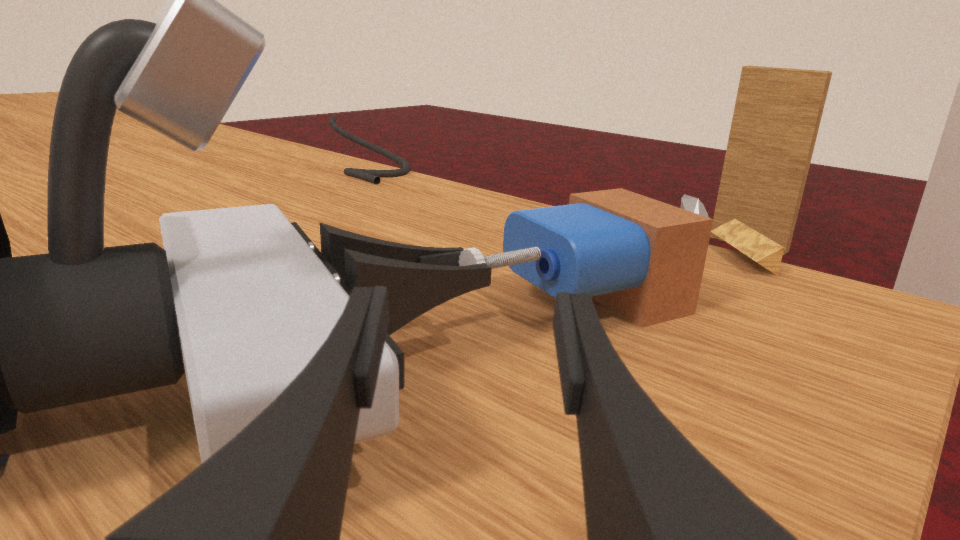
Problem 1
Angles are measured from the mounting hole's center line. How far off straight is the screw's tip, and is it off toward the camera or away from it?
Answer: 4°, away from the camera
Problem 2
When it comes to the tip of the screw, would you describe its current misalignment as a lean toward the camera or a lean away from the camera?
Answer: Away
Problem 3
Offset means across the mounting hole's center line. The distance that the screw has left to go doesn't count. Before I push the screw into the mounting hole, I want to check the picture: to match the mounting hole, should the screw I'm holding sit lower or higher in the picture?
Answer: lower
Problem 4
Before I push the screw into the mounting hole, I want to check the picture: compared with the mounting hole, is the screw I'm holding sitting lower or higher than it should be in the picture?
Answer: higher
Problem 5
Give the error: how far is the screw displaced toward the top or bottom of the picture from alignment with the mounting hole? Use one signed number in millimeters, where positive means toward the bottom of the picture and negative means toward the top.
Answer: -6 mm
